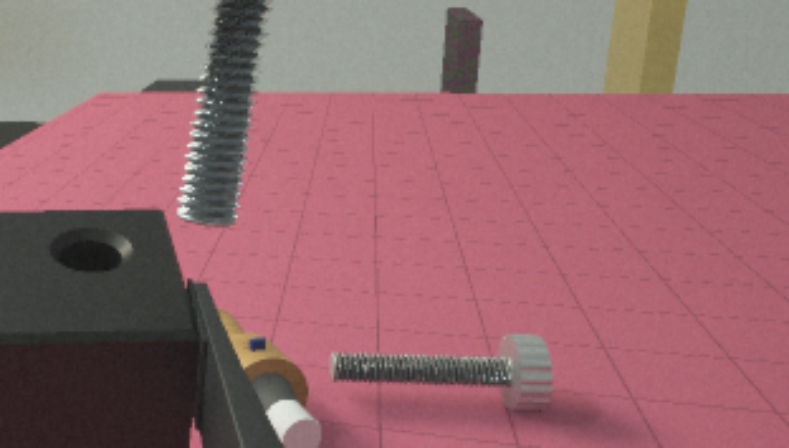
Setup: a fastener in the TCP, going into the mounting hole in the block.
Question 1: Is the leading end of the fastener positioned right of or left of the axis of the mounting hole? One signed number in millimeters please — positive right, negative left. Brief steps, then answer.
Tip at (205, 220), mounting hole at (91, 249)
Gap along the axis ≈ 11.7 mm
Pushed straight in, it lands at (199, 279)
Its miss has a component of 110.3 px right
Scale that way ≈ 5.75 px/mm
Offset = 110.3 / 5.75 = 19.2 mm
=> 19.2

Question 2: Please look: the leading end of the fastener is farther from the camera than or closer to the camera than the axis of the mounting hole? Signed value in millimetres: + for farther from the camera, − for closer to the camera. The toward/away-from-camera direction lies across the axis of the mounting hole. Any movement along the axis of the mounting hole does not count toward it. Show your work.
Tip at (205, 220), mounting hole at (91, 249)
Gap along the axis ≈ 11.7 mm
Pushed straight in, it lands at (199, 279)
Its miss has a component of 22.9 px closer to the camera
Scale that way ≈ 3.13 px/mm
Offset = 22.9 / 3.13 = 7.3 mm
=> -7.3

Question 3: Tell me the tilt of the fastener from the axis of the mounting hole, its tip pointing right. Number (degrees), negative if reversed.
-5

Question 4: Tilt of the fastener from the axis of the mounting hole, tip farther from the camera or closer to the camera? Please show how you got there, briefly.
If it were straight, the fastener would be seen about 60° from end-on
It's seen about 79° from end-on
Its rear end leans 79 - 60 = 19° farther from the camera, so its tip points closer to the camera
=> Closer

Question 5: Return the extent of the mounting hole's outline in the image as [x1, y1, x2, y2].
[59, 232, 122, 266]

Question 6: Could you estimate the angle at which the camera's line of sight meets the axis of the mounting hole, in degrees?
58

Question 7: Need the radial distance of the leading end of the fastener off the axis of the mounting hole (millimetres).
20.5
